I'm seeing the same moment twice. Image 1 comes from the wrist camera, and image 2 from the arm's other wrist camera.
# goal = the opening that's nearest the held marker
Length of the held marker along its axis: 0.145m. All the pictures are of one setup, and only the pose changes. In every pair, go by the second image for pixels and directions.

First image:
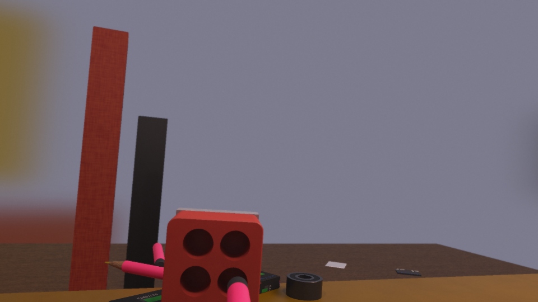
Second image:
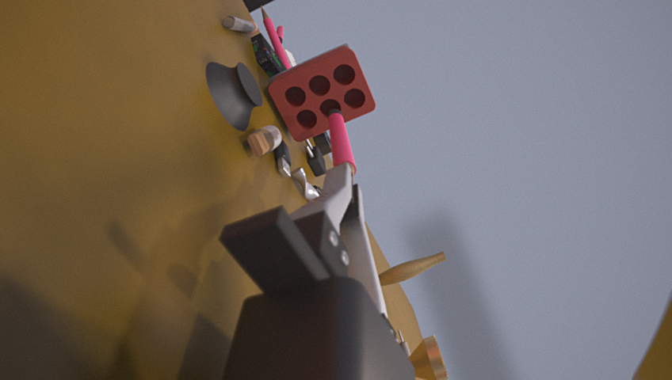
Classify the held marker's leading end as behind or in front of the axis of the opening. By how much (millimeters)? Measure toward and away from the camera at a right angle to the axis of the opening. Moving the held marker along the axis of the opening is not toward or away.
2 mm behind

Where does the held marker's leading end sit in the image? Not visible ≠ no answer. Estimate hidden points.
[334, 115]

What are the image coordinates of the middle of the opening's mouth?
[330, 109]

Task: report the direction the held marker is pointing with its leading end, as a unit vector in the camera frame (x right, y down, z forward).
[-0.07, -0.49, 0.87]

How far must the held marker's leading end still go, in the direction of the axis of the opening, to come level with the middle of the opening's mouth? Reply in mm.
17 mm

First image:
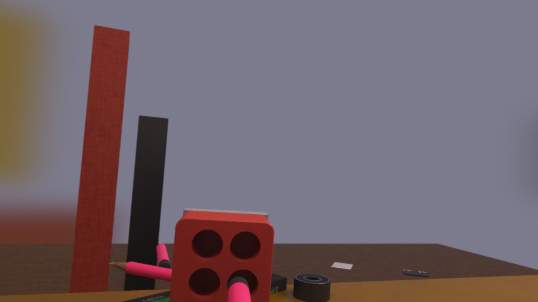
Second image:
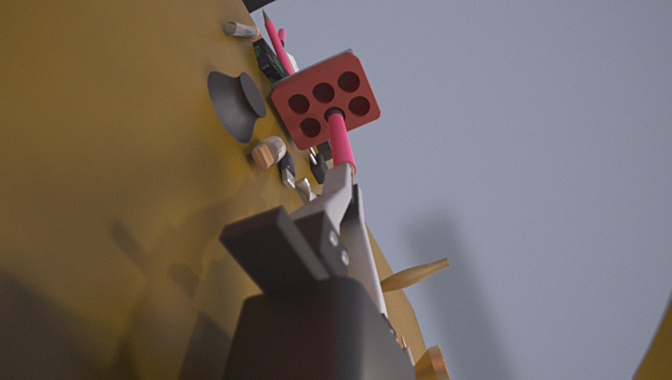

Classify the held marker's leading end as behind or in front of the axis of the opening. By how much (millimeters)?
4 mm in front

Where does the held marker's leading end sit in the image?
[334, 116]

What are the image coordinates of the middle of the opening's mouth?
[334, 117]

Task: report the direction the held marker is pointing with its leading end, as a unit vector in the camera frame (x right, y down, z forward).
[-0.07, -0.48, 0.87]

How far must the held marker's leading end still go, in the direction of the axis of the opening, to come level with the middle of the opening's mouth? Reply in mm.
8 mm

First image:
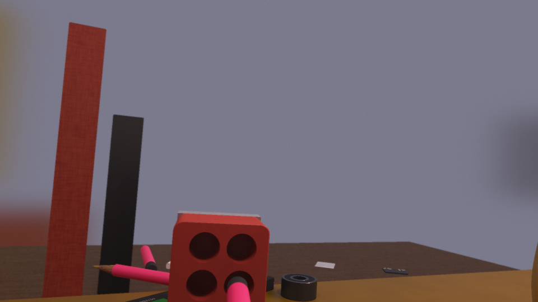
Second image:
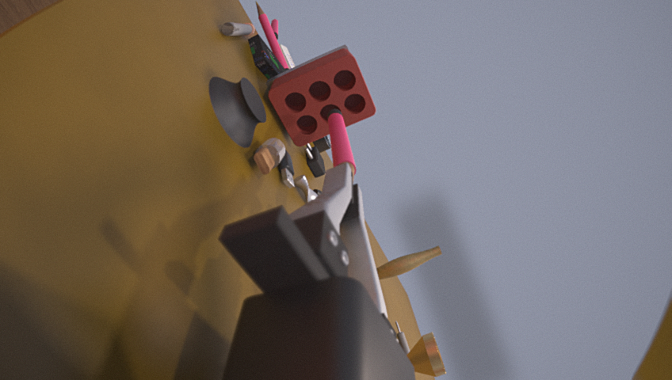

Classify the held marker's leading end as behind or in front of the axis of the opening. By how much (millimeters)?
4 mm in front

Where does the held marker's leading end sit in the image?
[334, 115]

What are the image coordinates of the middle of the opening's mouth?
[330, 114]

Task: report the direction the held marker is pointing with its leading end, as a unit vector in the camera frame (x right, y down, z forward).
[-0.07, -0.49, 0.87]

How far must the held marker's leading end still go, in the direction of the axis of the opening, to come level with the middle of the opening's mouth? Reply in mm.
16 mm

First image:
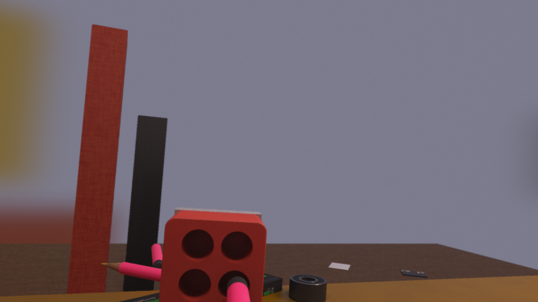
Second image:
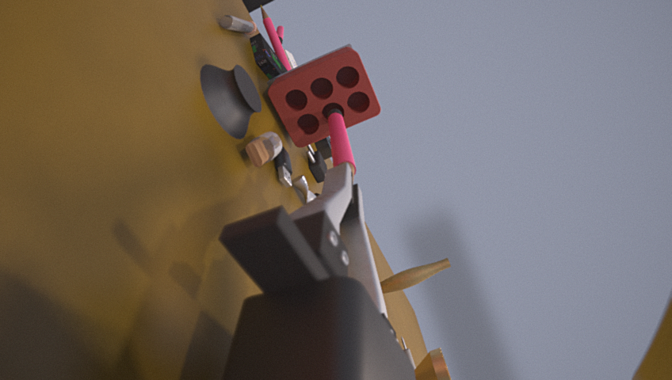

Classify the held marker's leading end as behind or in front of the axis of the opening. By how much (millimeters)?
2 mm behind

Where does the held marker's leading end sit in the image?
[334, 115]

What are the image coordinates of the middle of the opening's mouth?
[333, 113]

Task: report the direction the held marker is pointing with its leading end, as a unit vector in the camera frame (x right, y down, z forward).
[-0.07, -0.49, 0.87]

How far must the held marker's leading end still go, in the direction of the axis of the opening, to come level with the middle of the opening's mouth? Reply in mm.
2 mm
